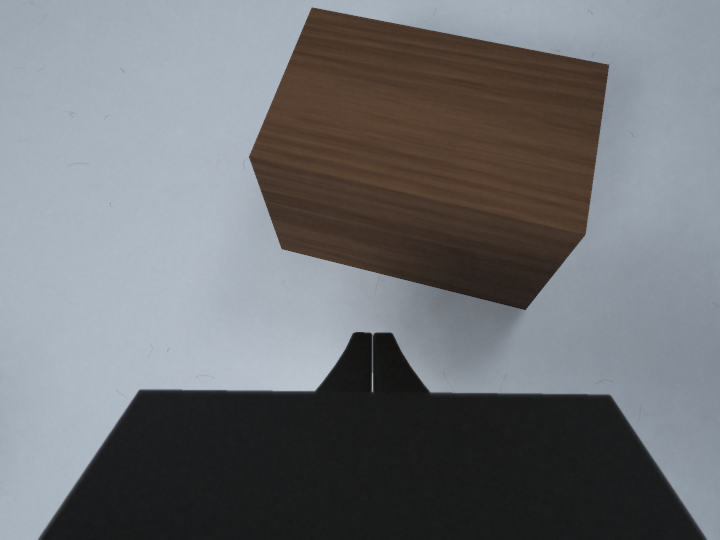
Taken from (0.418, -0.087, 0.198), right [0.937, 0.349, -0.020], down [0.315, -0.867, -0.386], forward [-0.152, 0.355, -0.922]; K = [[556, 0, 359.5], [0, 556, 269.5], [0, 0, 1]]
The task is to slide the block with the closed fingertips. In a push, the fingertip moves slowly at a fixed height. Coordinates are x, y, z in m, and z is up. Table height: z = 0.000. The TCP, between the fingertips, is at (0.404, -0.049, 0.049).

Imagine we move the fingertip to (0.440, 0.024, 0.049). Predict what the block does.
It slides, and turns counterclockwise by about 30° (seen from above).

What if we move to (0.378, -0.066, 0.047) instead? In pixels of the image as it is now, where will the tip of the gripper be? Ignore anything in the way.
(262, 370)

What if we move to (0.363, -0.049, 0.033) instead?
(249, 313)

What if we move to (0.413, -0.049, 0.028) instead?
(398, 372)

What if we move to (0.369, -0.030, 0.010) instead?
(299, 291)

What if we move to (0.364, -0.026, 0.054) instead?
(268, 220)

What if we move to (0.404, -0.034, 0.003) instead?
(386, 340)

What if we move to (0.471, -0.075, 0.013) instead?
(552, 528)
